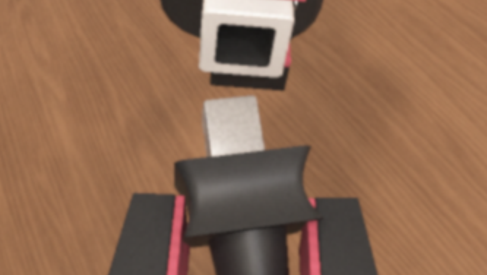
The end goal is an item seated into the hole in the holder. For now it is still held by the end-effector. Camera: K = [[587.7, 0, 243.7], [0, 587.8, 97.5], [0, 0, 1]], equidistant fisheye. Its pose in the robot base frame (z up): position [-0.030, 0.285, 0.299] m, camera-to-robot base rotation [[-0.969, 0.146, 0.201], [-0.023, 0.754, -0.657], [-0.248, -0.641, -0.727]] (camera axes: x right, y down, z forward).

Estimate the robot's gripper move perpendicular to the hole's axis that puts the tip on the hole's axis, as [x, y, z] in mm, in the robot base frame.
[-4.9, 0.2, 5.7]
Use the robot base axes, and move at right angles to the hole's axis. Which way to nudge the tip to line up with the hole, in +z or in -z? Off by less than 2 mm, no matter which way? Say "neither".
+z
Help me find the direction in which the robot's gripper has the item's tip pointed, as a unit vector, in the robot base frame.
[0.07, -0.91, 0.41]
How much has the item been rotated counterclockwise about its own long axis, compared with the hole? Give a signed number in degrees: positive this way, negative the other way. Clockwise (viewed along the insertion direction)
1
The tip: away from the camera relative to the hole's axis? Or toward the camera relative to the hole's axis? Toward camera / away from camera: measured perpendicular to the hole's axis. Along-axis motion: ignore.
away
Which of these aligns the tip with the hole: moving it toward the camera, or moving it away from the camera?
toward
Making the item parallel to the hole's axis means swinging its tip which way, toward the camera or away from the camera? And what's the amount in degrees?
away, 21 degrees
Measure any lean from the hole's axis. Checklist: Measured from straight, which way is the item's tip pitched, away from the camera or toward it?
The tip is pitched 21° toward the camera.
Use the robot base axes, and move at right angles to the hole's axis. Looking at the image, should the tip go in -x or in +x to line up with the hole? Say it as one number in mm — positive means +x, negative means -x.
-5
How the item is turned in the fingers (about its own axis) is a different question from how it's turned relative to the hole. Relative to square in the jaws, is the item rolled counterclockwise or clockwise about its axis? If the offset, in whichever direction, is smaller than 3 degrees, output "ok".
clockwise
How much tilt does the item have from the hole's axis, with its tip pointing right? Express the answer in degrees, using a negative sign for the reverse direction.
-10
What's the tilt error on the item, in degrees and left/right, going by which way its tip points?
10° left
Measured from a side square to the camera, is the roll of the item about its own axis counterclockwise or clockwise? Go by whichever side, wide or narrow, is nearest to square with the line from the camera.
clockwise
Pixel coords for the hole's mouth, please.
[244, 46]
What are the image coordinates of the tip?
[227, 105]
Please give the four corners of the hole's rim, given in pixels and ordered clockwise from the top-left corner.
[217, 22], [277, 28], [269, 67], [213, 63]
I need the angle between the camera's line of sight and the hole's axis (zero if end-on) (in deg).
45 degrees
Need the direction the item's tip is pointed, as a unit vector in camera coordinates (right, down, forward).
[-0.15, -0.94, 0.31]
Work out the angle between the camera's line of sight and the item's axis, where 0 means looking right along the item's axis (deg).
73 degrees
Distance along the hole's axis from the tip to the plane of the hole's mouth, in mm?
11 mm
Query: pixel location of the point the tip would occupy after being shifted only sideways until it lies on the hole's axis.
[243, 85]
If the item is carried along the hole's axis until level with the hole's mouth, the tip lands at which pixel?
[229, 67]
